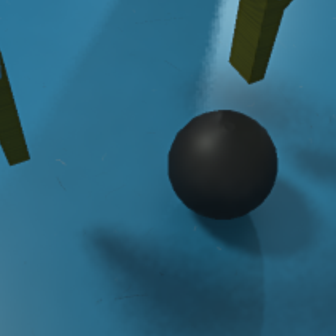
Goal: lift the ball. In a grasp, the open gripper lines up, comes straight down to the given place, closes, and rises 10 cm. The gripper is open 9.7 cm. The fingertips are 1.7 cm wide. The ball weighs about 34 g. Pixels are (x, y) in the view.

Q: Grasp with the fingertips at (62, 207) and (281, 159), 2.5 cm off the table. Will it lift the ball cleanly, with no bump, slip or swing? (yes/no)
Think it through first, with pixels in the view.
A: Way in: clear.
The fingers overlap it by 2.2 cm from their tips.
Width at the pads: 4.6 cm
Once gripped, the pads press on it head-on.
Weight: about 34 g
Center of mass: (222, 165), 0.5 cm horizontally from the middle of where it's gripped
The pads can hold that.
Answer: yes
